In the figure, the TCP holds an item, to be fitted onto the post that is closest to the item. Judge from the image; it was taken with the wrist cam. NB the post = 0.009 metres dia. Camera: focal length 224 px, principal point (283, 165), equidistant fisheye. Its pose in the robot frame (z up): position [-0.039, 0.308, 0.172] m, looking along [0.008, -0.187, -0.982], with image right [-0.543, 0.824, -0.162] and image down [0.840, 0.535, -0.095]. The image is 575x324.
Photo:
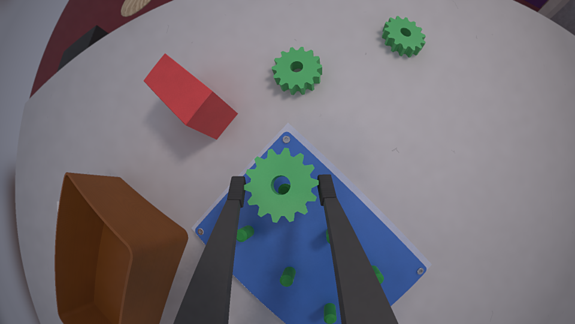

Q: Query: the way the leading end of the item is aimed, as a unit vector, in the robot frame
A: [0.05, -0.07, -1.00]

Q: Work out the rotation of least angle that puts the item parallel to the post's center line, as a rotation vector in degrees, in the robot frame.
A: [4, 3, 0]

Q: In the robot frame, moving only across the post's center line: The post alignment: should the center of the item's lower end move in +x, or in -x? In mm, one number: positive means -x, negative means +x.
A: -3

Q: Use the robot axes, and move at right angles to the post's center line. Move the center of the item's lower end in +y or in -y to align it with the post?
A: +y

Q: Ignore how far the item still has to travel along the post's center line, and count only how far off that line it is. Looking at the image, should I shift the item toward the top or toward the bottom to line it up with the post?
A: Shift it toward the bottom of the image.

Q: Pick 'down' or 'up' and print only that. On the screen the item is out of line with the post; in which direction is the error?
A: up
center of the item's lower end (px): (282, 185)
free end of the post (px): (284, 190)
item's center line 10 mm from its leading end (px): (281, 185)
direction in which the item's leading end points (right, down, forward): [0.08, 0.09, 0.99]
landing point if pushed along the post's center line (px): (284, 185)
